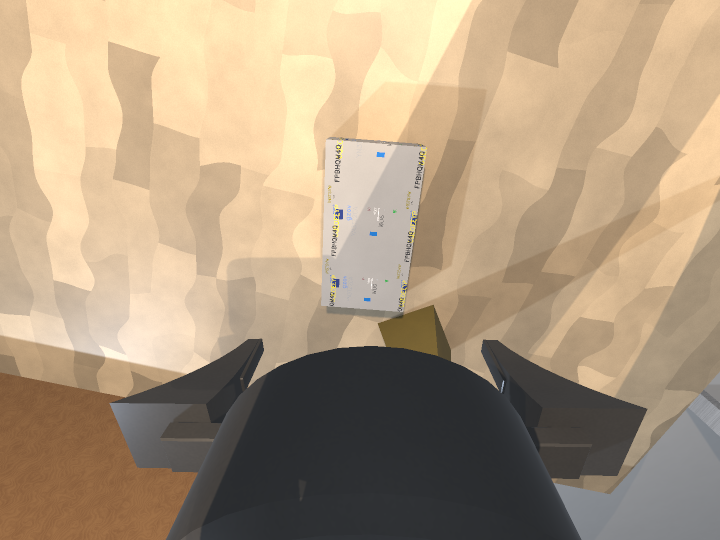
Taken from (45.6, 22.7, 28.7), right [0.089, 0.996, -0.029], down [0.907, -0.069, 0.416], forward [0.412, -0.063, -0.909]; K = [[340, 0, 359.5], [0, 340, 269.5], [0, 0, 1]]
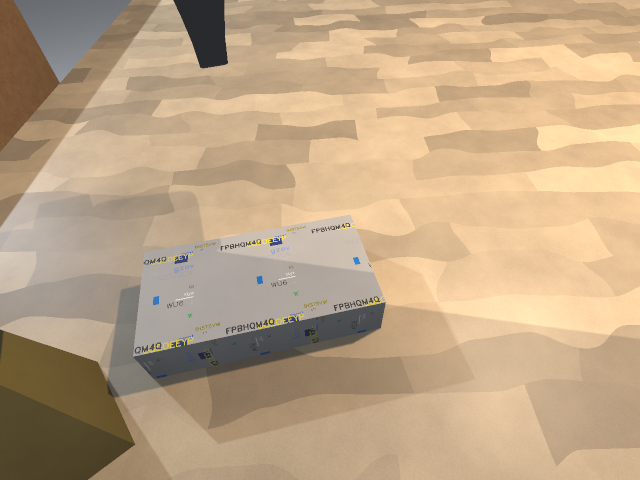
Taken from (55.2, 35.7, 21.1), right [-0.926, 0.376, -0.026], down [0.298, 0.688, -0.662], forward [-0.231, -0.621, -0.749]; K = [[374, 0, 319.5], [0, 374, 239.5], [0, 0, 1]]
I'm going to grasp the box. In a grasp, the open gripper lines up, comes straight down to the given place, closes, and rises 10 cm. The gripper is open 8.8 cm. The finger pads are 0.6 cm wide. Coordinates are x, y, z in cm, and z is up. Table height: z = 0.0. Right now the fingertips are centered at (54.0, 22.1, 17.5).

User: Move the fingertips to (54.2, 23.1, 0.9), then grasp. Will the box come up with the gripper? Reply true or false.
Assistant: false

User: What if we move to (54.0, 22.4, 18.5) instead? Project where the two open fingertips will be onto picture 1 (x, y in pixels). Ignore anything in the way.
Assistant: (265, 359) and (499, 361)

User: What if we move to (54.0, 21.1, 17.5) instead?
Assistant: (240, 345) and (457, 346)

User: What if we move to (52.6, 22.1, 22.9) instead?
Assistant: (187, 434) and (553, 439)

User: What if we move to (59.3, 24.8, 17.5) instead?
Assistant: (343, 434) and (534, 437)

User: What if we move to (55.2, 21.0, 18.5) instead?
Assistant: (236, 386) and (460, 388)

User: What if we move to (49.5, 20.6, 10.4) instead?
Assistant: (257, 198) and (420, 196)

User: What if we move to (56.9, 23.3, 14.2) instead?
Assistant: (315, 349) and (484, 350)

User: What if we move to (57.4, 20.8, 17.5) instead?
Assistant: (252, 407) and (448, 410)
